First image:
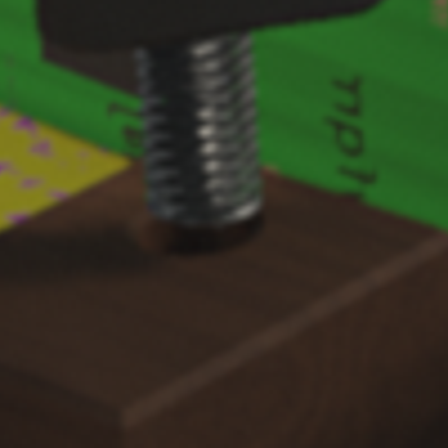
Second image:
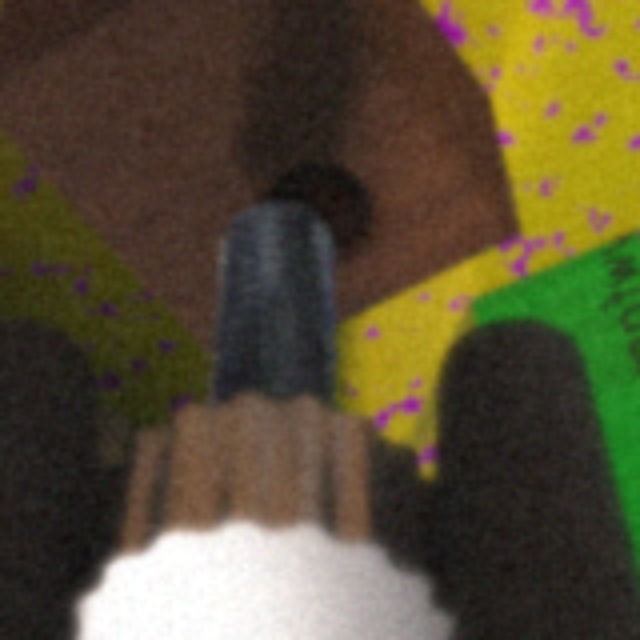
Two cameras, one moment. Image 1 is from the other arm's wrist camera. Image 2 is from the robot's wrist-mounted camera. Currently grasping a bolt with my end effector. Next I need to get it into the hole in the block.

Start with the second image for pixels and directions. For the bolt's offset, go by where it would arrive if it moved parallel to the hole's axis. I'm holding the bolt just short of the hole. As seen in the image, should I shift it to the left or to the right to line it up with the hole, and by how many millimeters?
To the right, 2.9 mm
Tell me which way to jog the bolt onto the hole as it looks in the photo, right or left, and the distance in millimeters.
Right, 2.9 millimeters
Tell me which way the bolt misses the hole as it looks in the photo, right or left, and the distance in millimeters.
Left, 2.9 millimeters
